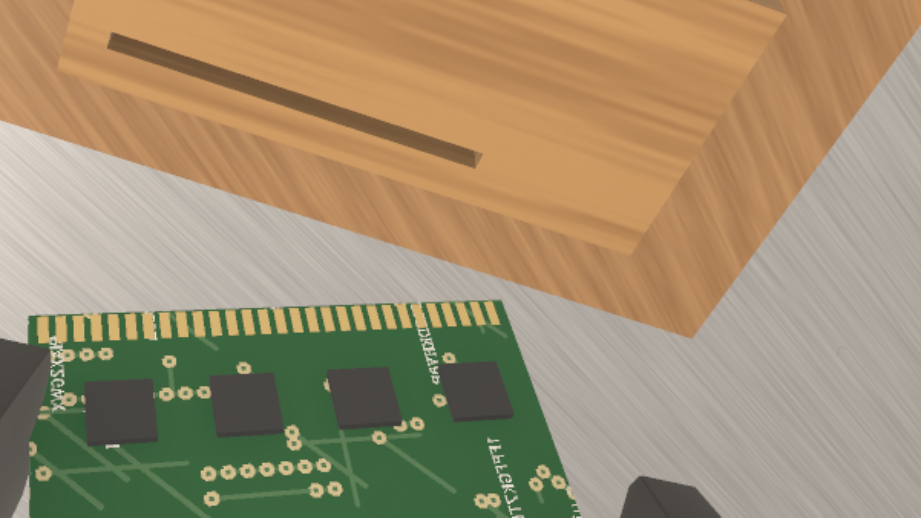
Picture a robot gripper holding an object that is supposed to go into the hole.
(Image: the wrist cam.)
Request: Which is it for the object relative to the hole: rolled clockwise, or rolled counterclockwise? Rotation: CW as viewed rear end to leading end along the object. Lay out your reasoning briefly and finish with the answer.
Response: Across its leading end, its midline runs from (36, 318) to (492, 302)
Matched to the hole, that would run from (39, 299) to (482, 319)
So it's rolled about 7° counterclockwise
Answer: counterclockwise

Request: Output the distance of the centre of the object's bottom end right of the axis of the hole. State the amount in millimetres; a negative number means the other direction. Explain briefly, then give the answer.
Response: Leading end at (277, 310), hole at (297, 101)
Gap along the axis ≈ 45.8 mm
Pushed straight in, it lands at (310, 106)
Its miss has a component of 13.7 px right
Scale that way ≈ 6.38 px/mm
Offset = 13.7 / 6.38 = 2.1 mm
Answer: +2.1

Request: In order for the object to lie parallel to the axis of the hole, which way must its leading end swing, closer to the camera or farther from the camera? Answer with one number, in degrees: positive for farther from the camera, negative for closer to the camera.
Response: +9

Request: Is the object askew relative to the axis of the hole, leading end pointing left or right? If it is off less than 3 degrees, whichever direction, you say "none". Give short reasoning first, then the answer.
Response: Leading end at (277, 310)
20 mm back along its center line: (306, 457)
If it were straight, that would be at (256, 438)
The difference has a component of 53.3 px right
At about 9.09 px/mm, that's 53.3 / 9.09 = 5.9 mm
Its rear end leans asin(5.9 / 20) = 17° that way, so its leading end points left
Answer: left
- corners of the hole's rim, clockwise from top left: (111, 31), (483, 153), (475, 168), (106, 48)
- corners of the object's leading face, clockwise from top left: (36, 314), (494, 298), (490, 306), (36, 322)
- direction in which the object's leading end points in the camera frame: [-0.19, -0.68, 0.71]
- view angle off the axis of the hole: 34 degrees
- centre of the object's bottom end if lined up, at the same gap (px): (260, 304)
